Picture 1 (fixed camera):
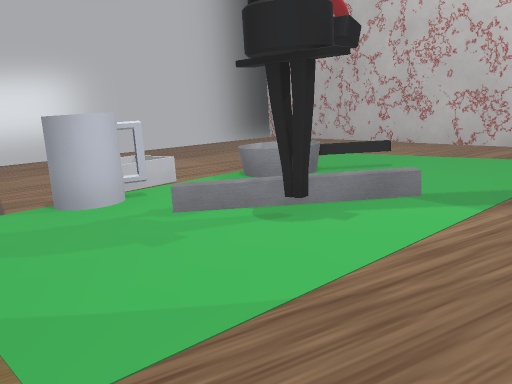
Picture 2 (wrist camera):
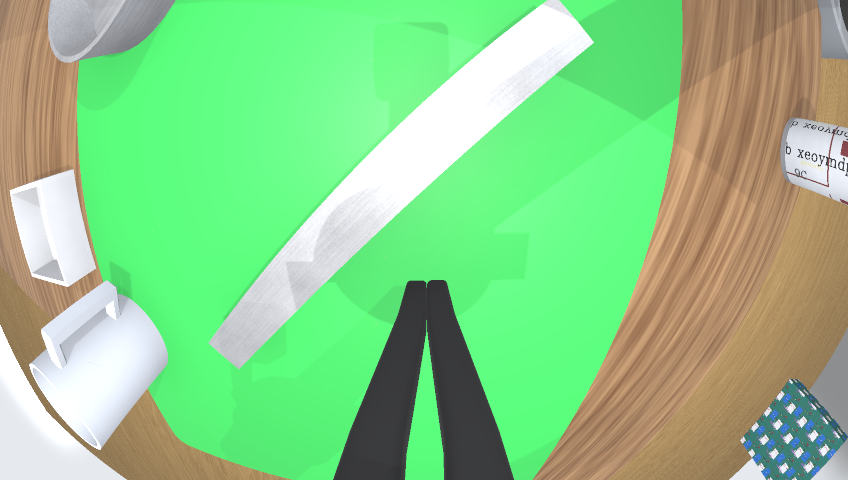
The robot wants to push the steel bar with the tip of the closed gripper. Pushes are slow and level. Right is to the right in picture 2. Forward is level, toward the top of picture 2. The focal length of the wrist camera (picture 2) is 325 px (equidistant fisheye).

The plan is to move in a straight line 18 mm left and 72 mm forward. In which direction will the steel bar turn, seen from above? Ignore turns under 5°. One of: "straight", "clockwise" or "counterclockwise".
counterclockwise

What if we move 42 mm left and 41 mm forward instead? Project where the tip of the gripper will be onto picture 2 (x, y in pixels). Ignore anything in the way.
[331, 208]

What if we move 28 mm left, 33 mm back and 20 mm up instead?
[366, 371]

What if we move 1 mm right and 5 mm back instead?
[429, 300]
